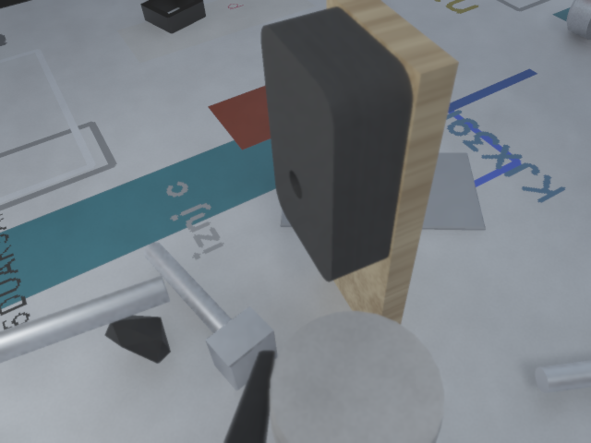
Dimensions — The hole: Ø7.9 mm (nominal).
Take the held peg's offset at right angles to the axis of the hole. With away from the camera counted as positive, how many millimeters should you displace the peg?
-18.1 mm
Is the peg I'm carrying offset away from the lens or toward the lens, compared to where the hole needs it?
It's offset away from the lens.
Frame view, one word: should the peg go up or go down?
up
